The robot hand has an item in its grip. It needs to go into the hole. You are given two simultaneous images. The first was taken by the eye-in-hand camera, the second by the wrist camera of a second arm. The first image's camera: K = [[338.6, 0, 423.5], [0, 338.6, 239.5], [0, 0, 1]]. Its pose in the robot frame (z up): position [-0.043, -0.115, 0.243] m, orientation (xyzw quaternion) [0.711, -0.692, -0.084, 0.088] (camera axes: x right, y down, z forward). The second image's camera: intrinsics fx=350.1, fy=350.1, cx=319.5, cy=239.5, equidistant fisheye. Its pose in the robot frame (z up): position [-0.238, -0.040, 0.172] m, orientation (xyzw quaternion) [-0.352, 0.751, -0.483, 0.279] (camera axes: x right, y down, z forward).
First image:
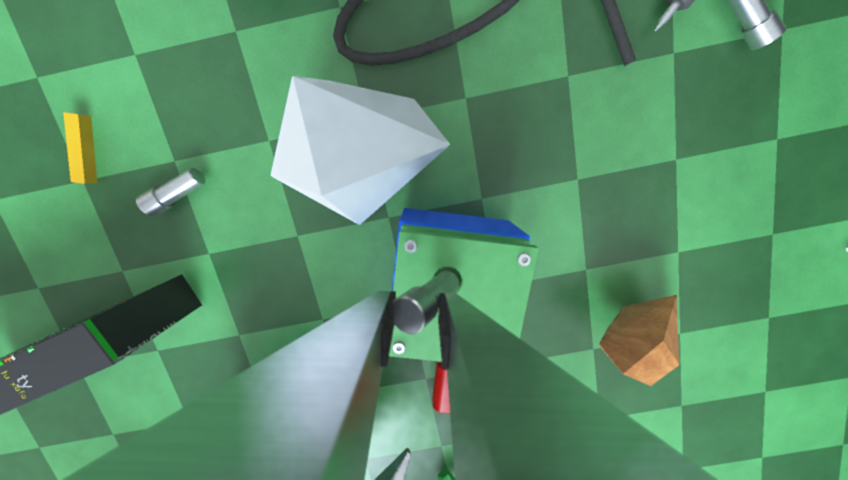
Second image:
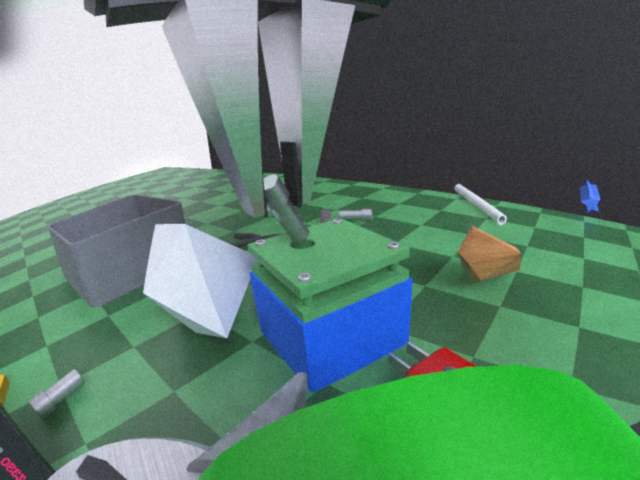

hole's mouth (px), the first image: (447, 281)
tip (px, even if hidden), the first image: (448, 282)
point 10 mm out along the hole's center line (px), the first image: (449, 289)
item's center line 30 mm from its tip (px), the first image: (414, 309)
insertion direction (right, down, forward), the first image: [0.00, -0.24, 0.97]
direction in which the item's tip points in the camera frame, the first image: [0.46, -0.21, 0.86]
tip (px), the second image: (301, 236)
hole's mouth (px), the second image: (302, 243)
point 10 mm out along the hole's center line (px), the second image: (300, 225)
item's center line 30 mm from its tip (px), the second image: (271, 192)
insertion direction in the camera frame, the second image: [0.08, 0.92, 0.38]
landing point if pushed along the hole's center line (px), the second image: (301, 242)
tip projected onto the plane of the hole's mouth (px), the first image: (447, 279)
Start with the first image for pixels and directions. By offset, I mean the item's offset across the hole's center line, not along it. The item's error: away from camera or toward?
Toward the camera.
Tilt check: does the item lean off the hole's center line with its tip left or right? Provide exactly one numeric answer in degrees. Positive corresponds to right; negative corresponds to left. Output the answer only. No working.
27
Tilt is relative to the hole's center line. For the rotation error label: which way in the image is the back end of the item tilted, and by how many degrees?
Left, 27°
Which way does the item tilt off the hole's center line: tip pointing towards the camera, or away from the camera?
away
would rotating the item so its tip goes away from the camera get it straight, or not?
no
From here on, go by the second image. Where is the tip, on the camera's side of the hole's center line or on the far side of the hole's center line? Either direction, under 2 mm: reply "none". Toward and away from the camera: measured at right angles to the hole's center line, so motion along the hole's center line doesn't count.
none
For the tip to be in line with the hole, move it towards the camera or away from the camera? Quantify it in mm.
towards, 1 mm
